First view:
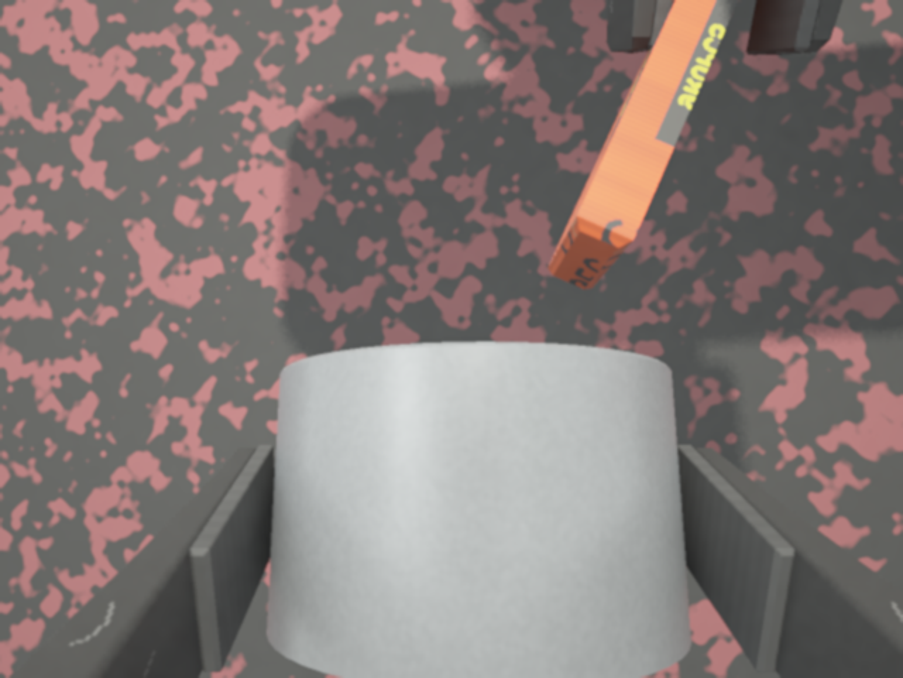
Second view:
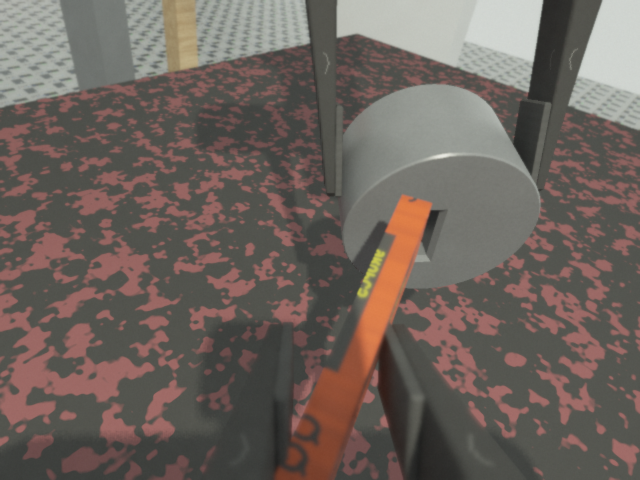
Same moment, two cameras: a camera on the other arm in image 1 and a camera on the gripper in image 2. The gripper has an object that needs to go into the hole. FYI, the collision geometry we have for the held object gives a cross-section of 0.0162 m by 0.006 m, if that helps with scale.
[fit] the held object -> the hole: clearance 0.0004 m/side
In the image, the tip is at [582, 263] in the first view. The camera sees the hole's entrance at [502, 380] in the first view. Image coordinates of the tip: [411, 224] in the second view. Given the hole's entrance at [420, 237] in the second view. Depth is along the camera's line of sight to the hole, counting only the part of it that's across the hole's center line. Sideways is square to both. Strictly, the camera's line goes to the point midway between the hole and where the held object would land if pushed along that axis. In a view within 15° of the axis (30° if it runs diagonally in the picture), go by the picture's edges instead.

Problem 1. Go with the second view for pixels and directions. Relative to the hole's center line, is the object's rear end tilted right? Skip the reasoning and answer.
No
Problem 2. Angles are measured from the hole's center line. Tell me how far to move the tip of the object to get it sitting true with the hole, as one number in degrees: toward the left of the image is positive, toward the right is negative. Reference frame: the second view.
24°
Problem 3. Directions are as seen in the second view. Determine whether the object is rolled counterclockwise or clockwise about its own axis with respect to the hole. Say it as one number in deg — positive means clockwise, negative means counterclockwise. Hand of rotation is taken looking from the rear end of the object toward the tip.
0
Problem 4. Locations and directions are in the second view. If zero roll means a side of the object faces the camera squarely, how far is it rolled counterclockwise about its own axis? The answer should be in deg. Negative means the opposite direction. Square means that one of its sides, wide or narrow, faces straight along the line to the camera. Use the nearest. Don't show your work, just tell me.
5
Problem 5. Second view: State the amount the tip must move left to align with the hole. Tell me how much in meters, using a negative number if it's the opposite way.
-0.0013
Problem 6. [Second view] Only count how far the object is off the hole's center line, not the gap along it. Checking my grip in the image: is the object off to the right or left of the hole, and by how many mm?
Left, 1.3 mm
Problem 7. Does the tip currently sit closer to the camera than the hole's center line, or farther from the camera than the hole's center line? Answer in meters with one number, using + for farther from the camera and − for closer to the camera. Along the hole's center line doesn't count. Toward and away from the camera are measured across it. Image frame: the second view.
-0.0178
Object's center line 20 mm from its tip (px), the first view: [647, 117]
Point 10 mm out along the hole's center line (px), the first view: [501, 308]
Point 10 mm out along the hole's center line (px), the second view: [428, 267]
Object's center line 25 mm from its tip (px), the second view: [373, 315]
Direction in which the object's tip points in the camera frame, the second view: [0.41, -0.68, 0.60]
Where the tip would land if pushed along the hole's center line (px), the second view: [402, 190]
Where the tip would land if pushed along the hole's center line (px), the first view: [586, 359]
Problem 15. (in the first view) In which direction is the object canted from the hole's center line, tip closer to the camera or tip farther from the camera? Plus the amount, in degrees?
5° closer
